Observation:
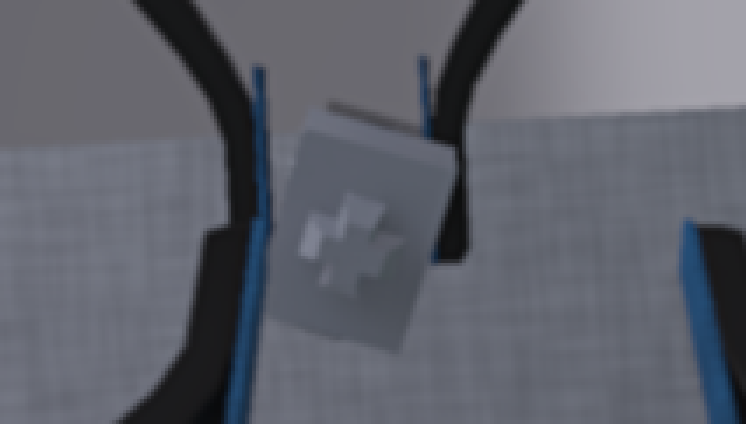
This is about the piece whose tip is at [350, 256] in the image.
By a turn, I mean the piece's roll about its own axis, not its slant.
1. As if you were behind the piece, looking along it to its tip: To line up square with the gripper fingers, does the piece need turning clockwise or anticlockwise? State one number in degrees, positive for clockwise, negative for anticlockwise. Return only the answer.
21
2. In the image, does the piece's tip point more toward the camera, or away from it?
toward
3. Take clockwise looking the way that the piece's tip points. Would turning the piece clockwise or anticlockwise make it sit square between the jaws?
clockwise
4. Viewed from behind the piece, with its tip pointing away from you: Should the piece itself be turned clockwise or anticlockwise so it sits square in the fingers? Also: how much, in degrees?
21° clockwise
